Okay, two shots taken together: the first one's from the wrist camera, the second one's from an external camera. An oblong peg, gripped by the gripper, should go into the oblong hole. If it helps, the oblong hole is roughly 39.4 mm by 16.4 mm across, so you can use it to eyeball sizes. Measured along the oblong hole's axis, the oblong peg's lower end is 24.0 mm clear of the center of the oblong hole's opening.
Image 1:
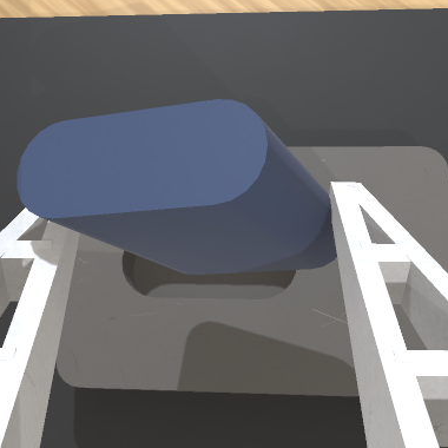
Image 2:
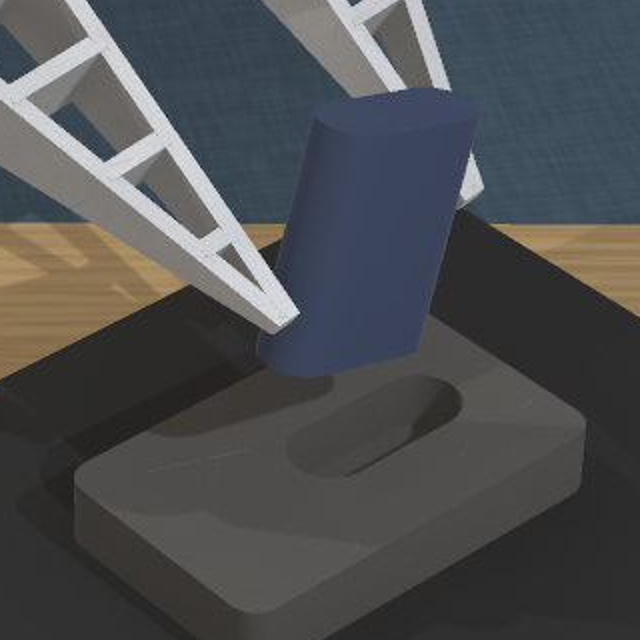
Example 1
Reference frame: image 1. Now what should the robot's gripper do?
Tilt the oblong peg's upper end 16° to the right, pivoting on its lower end. Shift the oblong peg 11 mm to the left. Then slide it straight in.

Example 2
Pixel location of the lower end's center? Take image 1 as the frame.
(251, 234)

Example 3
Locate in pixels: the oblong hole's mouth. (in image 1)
(208, 260)

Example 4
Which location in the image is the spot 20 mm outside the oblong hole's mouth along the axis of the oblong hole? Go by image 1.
(197, 241)

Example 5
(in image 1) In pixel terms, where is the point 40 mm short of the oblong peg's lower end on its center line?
(158, 175)

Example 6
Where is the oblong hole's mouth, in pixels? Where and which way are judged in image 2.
(375, 425)

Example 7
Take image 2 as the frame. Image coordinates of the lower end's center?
(338, 348)

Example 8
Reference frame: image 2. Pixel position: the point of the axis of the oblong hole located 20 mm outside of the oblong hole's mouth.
(378, 341)

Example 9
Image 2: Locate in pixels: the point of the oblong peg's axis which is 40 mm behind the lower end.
(388, 149)

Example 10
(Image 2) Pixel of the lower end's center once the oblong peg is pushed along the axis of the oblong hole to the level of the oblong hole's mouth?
(334, 450)

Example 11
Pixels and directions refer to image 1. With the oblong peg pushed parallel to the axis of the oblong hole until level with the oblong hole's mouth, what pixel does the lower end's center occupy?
(257, 258)
